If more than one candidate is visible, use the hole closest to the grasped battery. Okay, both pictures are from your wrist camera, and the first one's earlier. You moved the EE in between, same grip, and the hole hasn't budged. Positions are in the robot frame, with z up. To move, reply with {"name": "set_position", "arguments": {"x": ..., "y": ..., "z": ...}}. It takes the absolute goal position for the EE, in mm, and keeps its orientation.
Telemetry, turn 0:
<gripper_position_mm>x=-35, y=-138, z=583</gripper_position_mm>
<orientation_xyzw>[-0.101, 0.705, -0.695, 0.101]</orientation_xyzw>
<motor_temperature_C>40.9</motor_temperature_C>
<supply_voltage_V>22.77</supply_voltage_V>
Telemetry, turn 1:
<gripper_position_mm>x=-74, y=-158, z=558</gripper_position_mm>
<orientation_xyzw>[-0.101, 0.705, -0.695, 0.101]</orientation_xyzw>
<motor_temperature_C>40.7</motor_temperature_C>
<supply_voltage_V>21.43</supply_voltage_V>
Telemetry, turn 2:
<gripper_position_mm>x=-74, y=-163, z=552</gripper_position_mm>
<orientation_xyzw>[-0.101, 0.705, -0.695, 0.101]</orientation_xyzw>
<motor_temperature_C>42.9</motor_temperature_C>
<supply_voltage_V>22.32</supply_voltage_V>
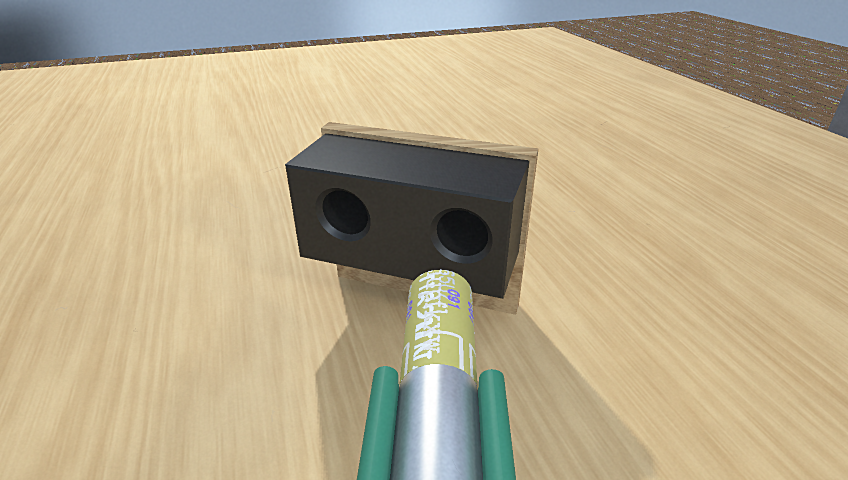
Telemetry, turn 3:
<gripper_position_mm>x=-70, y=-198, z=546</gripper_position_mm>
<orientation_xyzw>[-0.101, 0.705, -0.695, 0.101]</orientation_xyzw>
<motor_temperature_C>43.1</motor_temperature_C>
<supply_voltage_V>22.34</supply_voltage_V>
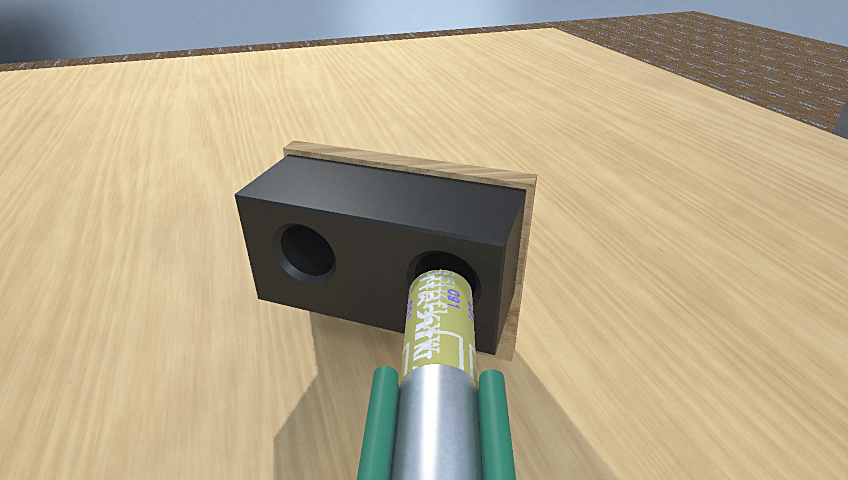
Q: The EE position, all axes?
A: x=-70, y=-198, z=546
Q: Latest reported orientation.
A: [-0.101, 0.705, -0.695, 0.101]
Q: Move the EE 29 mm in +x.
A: {"name": "set_position", "arguments": {"x": -41, "y": -198, "z": 546}}
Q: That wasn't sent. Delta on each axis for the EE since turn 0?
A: x=-35, y=-60, z=-37
